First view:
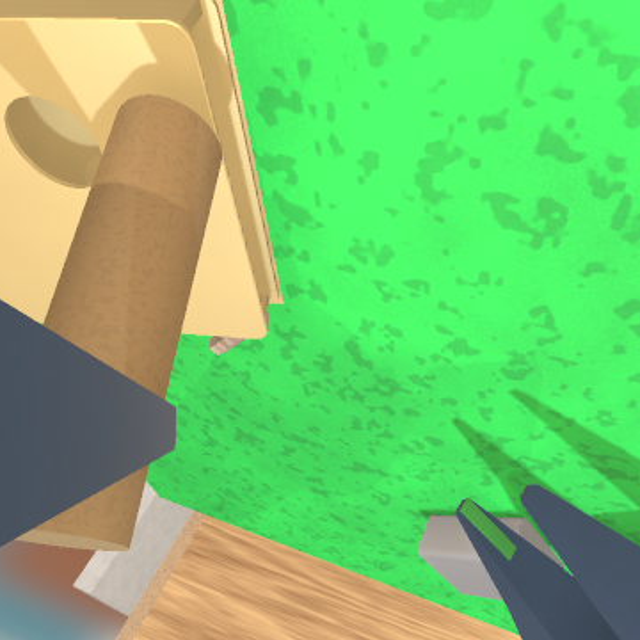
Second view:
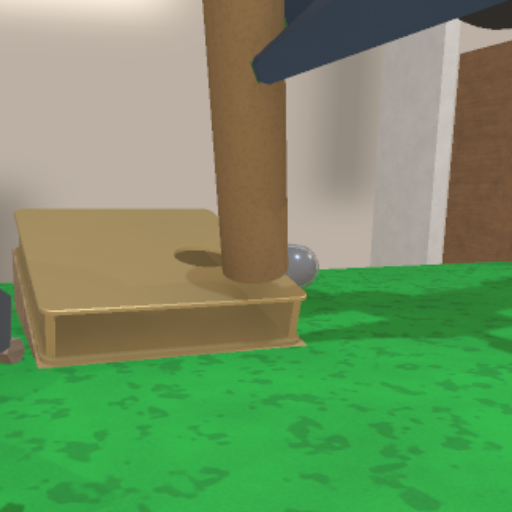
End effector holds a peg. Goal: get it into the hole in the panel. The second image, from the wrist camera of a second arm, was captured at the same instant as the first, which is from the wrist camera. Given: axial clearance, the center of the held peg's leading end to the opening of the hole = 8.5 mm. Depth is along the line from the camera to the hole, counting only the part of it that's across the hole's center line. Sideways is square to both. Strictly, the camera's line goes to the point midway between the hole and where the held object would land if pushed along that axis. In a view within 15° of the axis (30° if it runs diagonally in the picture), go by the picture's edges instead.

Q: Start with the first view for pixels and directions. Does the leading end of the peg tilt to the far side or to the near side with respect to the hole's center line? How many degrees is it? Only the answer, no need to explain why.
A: near side, 6 degrees

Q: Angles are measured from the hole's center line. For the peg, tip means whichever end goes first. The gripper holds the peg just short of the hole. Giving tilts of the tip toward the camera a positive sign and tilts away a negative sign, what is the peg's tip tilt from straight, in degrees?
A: +6°

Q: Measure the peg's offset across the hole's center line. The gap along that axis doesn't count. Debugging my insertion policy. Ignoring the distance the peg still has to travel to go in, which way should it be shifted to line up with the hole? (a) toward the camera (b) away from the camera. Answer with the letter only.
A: b

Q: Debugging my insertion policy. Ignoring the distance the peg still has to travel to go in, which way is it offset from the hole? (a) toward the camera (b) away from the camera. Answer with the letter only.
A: a

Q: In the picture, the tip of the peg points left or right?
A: left

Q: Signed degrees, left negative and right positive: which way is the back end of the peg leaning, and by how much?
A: +10°

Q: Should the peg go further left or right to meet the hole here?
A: left

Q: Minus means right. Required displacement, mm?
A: 18.3 mm

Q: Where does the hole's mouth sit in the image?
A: [55, 145]

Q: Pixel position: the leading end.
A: [170, 143]

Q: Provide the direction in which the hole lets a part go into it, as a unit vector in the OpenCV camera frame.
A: [0.13, -0.84, 0.53]

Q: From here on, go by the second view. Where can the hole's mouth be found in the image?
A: [202, 256]

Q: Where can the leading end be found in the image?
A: [255, 268]

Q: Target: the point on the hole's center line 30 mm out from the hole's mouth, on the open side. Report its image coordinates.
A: [209, 182]

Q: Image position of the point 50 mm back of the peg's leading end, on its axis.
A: [248, 125]

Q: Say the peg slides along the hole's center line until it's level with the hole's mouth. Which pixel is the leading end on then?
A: [252, 290]

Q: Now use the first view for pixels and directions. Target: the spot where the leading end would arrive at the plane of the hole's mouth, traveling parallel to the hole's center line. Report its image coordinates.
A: [181, 123]

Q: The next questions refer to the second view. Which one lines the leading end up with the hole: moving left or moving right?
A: left

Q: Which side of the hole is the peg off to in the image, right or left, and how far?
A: Right, 20.2 mm
